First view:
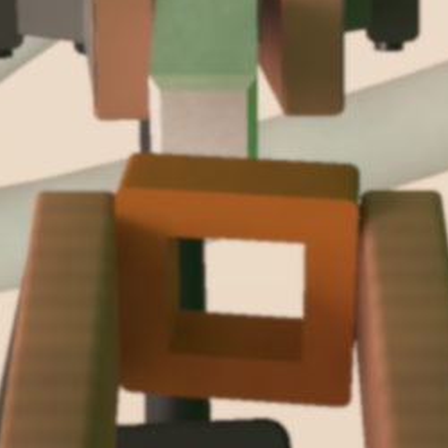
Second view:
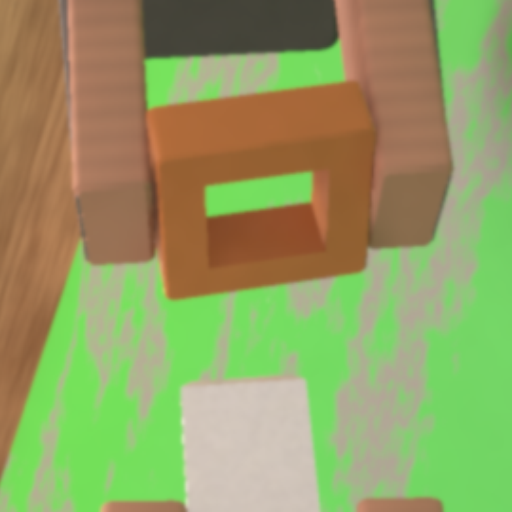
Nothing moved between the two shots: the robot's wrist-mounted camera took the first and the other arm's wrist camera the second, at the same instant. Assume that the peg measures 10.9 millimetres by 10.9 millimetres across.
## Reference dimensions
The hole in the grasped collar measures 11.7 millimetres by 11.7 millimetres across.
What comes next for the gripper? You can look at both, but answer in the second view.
Swing the grasped collar's tail end 7° to the right and 8° toward the viewer, pivoting on its leading end. Move the grasped collar 0.39 cm to the left and 0.15 cm away from the viewer. Then push it straight on.

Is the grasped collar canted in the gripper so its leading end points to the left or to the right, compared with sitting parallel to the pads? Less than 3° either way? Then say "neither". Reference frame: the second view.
Right

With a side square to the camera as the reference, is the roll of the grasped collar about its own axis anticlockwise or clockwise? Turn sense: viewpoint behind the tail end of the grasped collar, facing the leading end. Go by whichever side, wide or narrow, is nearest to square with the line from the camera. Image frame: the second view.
Anticlockwise
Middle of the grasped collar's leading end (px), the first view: [242, 257]
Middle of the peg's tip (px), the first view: [203, 126]
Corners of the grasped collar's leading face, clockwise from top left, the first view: [128, 149], [360, 162], [353, 362], [132, 347]
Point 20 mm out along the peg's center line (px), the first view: [200, 256]
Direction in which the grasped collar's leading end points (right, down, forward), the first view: [0.12, -0.33, 0.94]
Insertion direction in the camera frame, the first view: [0.01, -0.47, 0.88]
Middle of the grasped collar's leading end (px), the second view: [267, 220]
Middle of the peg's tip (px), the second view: [241, 400]
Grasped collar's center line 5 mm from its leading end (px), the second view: [257, 182]
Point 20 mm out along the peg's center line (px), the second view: [226, 216]
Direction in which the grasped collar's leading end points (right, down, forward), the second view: [0.19, 0.72, -0.66]
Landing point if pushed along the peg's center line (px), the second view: [284, 389]
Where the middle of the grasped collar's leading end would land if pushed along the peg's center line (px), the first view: [241, 140]
